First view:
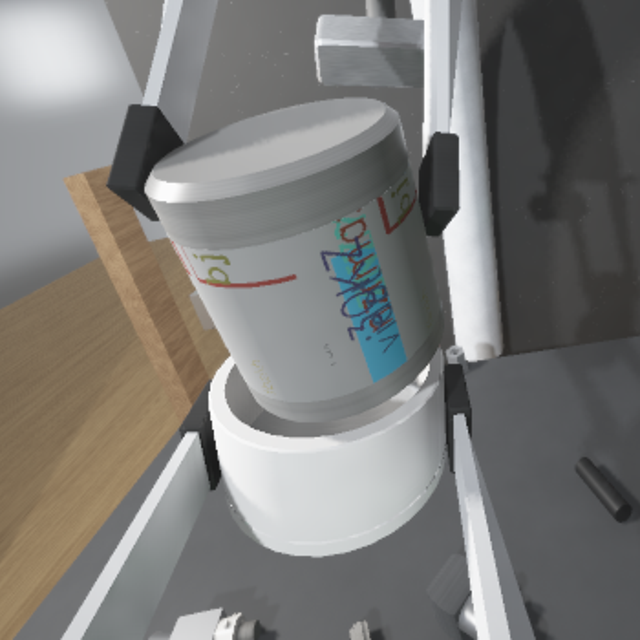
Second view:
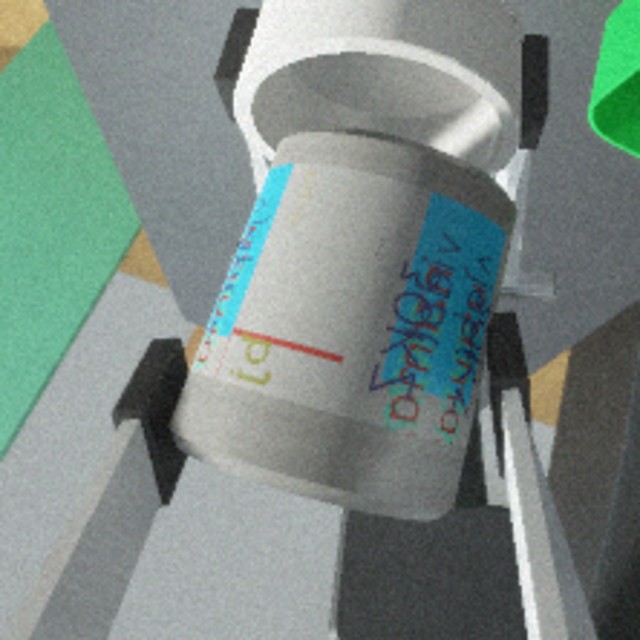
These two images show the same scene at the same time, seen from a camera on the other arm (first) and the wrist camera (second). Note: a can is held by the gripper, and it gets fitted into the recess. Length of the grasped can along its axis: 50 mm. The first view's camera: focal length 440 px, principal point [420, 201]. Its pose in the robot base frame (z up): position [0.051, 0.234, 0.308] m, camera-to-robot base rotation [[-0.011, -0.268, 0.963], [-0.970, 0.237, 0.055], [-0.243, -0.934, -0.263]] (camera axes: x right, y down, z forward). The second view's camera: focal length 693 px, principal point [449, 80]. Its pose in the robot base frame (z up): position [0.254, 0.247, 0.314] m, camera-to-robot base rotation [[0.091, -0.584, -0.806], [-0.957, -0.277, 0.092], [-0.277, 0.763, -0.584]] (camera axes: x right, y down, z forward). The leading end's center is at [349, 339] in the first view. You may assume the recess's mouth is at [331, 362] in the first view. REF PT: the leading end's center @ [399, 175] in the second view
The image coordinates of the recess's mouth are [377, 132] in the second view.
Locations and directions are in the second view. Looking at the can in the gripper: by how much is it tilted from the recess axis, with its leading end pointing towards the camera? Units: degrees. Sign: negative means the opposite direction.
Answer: 13
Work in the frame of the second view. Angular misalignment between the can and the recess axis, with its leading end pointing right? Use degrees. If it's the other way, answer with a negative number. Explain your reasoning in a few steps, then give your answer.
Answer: Leading end at [399, 175]
50 mm back along its center line: [309, 476]
If it were straight, that would be at [358, 484]
The difference has a component of 50.6 px left
At about 6.83 px/mm, that's 50.6 / 6.83 = 7.4 mm
Its back end leans asin(7.4 / 50) = 9° that way, so its leading end points right
So: 9
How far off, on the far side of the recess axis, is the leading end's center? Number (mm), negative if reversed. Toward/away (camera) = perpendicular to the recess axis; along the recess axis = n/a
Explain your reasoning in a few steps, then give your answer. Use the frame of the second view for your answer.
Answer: The second view: leading end at [399, 175], recess at [377, 132]
The first view: leading end at [349, 339], recess at [331, 362]
Let g be the gap along the axis, d the offset away from the second view's camera, and s the offset to the right in the second view
s ≈ 5.3 mm
In the second view it looks 7.2 mm out along the axis: 0.84 g + 0.54 d - 0.01 s = 7.2
In the first view it looks 4.1 mm out along the axis: 0.84 g - 0.52 d - 0.16 s = 4.1
Solving: g = 7.2 mm, d = 2.2 mm
So: 2.2
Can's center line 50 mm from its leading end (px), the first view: [275, 133]
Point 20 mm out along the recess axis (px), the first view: [323, 284]
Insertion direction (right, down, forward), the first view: [0.04, 0.97, 0.24]
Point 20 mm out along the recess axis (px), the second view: [361, 230]
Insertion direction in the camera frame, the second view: [0.07, -0.79, 0.61]
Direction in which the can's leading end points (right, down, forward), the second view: [0.25, -0.87, 0.43]
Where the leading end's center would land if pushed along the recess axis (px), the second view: [404, 142]
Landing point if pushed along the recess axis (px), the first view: [351, 367]
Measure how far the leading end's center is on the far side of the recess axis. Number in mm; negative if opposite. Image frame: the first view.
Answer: -3.5
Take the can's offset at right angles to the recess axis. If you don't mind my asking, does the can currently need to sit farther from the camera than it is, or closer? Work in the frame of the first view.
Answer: farther
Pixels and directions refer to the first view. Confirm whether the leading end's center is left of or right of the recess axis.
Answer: Right
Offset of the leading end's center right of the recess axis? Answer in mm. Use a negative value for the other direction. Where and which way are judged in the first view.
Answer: 4.5
